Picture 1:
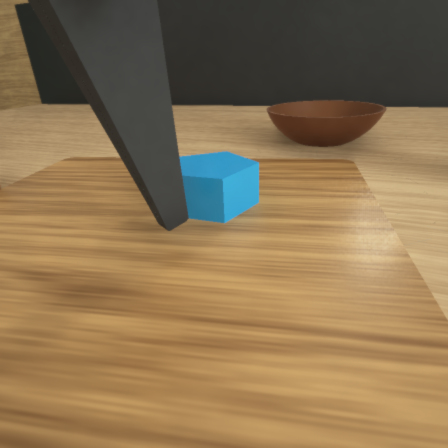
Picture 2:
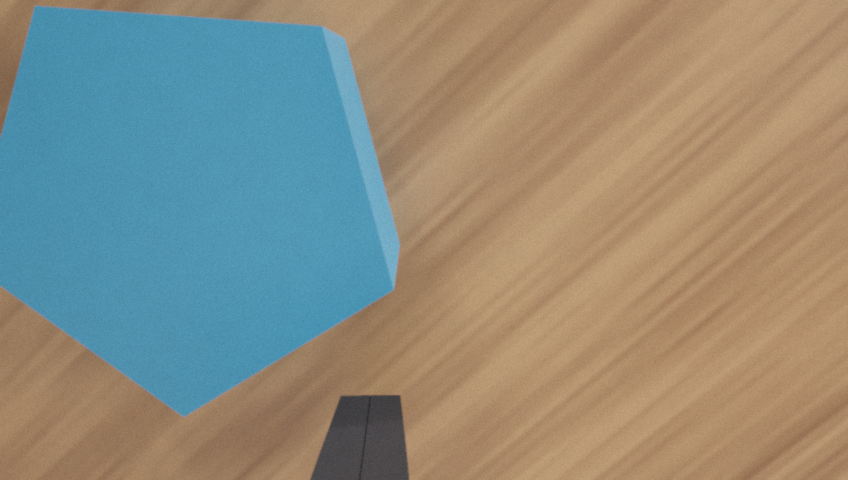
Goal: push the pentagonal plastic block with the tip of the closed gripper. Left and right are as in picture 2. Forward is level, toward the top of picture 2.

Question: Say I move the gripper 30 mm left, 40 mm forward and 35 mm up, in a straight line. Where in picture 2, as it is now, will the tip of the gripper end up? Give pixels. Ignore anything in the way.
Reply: (111, 265)

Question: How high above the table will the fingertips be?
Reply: 44 mm

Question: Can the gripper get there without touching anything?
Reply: No.
